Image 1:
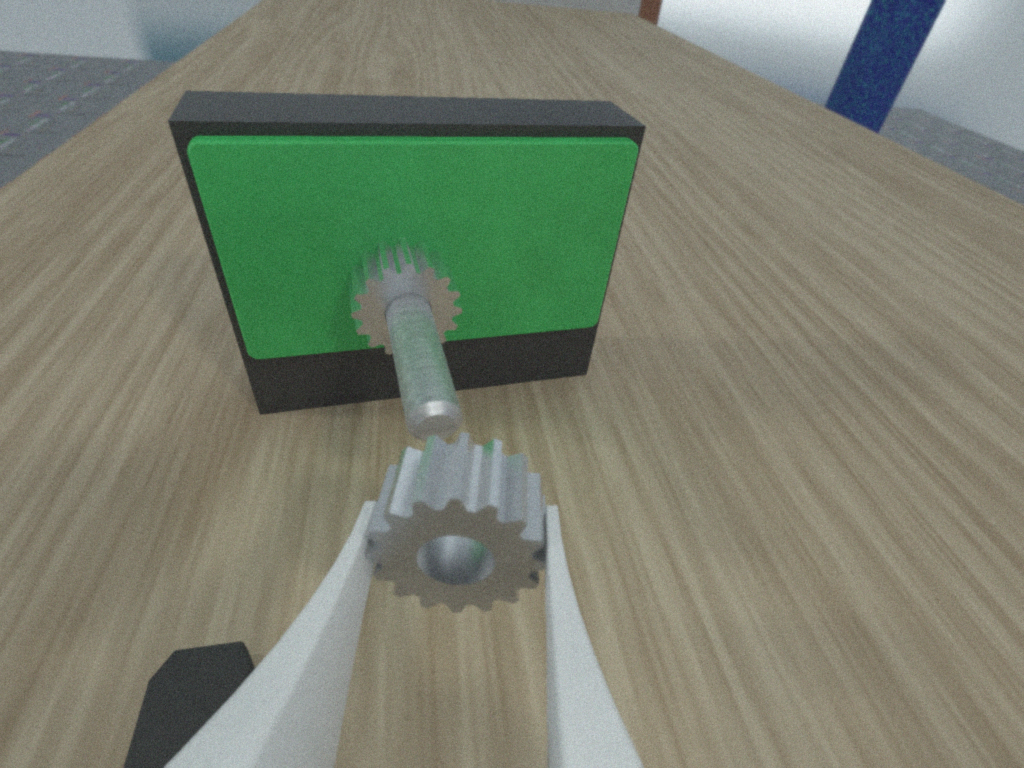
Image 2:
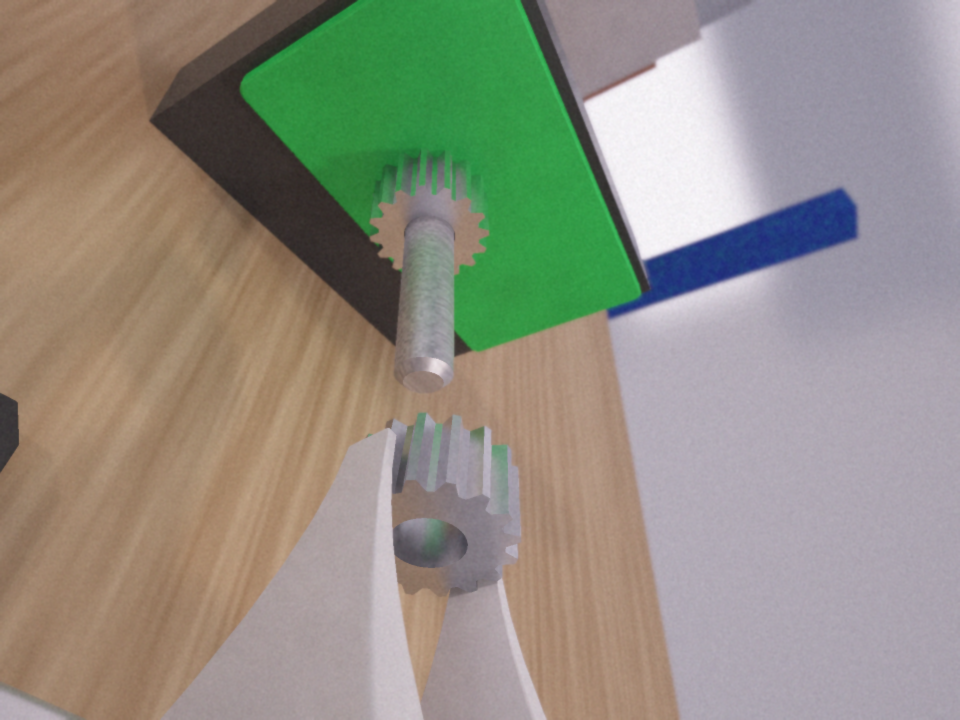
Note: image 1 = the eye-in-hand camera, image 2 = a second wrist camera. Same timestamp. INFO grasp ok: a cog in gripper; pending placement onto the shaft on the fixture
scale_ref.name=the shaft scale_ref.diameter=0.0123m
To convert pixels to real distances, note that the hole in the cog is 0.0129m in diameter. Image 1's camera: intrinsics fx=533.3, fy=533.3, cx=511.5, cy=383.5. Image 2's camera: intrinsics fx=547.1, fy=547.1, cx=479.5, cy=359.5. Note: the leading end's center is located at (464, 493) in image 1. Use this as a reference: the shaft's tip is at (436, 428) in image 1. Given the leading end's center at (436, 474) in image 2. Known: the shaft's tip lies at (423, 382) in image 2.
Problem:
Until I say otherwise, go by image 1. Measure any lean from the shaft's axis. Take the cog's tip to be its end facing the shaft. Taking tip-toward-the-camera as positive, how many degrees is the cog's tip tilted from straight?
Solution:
-9 degrees
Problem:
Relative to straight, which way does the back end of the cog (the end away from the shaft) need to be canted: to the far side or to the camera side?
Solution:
Far side
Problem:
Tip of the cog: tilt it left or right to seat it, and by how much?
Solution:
Left by 17°
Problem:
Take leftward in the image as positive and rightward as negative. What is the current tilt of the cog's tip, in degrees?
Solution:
-17°
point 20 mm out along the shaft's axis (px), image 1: (454, 503)
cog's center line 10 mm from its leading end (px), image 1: (459, 536)
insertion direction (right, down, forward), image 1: [-0.27, -0.65, 0.70]
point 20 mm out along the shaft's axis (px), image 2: (419, 473)
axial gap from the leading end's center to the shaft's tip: 20.0 mm
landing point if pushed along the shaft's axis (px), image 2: (438, 383)
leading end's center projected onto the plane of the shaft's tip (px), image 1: (445, 419)
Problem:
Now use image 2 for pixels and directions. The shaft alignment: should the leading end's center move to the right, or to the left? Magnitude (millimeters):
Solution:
3.1 mm left
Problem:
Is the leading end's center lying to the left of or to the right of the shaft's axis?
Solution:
right
